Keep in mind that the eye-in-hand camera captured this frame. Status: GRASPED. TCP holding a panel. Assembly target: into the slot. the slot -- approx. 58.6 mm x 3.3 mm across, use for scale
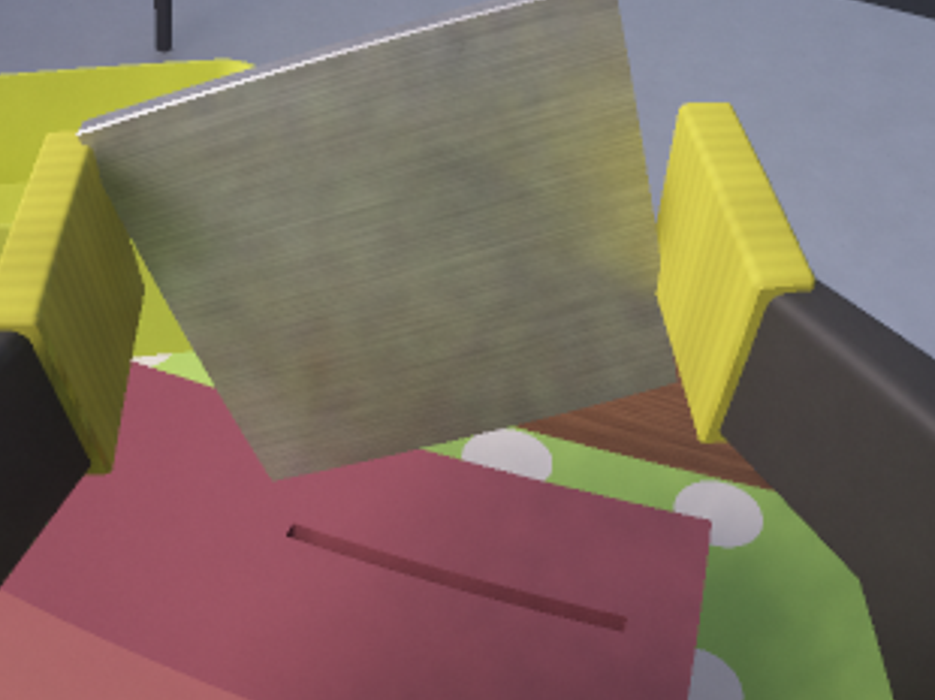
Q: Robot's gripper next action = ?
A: Swing the panel's back end 18.2° right and 9.5° away from the camera, pivoting on its lower end. Twist it 22.0° clockwise, as seen from its back end. Shift the panel 2.6 mm away from the camera. Then slide it straight in.

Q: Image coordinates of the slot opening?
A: (452, 579)

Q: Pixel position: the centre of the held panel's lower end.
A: (470, 430)

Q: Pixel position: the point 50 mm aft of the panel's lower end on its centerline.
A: (359, 124)

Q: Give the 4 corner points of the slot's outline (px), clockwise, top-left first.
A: (293, 523), (627, 616), (624, 632), (285, 536)

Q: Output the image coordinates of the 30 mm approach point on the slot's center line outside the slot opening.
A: (470, 449)

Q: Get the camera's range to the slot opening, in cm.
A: 15.9 cm
